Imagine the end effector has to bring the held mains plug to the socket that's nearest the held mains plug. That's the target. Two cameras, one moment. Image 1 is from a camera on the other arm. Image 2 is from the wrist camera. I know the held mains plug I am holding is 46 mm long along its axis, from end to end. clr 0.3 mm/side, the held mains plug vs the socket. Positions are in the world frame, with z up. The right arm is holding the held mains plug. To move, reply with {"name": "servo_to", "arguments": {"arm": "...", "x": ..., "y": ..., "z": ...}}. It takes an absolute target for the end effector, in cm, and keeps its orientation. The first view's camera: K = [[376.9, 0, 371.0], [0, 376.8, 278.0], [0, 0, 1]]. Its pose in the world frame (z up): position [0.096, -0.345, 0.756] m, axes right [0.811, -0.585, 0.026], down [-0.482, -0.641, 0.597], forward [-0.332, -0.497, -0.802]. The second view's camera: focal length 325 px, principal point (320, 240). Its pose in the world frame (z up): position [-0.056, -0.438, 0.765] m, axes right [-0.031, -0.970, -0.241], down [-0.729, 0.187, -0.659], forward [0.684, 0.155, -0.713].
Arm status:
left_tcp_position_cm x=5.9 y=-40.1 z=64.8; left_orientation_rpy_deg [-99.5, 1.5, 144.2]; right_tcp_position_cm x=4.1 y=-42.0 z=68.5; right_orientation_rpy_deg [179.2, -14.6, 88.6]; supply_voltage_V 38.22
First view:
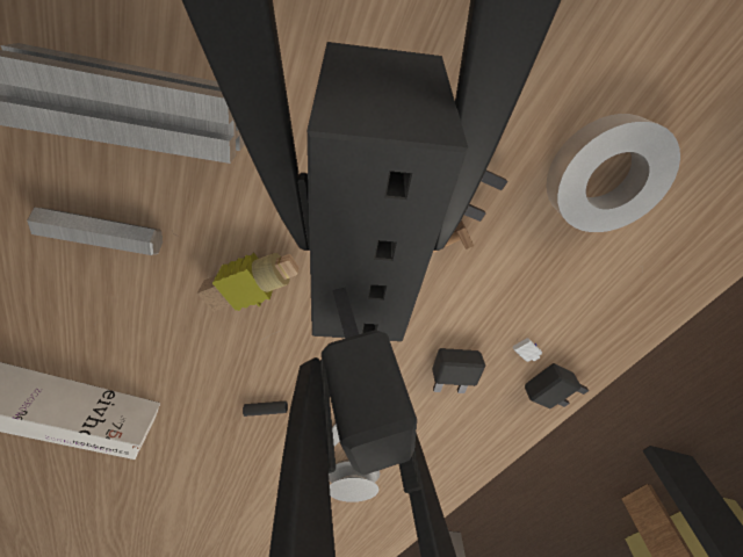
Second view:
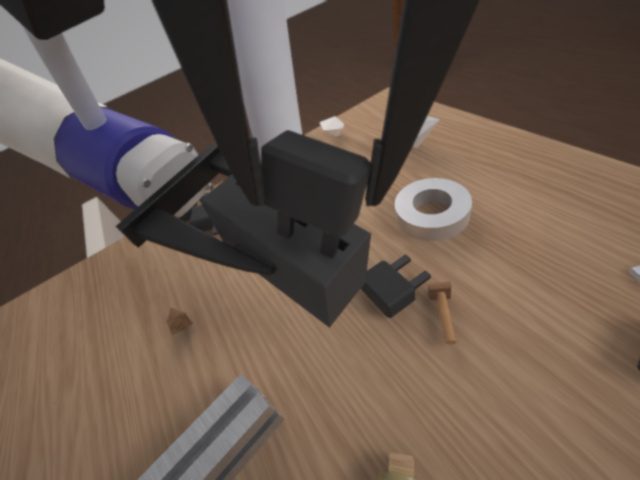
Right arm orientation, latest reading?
[179.2, -14.6, 88.6]

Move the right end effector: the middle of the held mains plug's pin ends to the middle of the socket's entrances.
{"name": "servo_to", "arguments": {"arm": "right", "x": 4.8, "y": -42.7, "z": 68.4}}
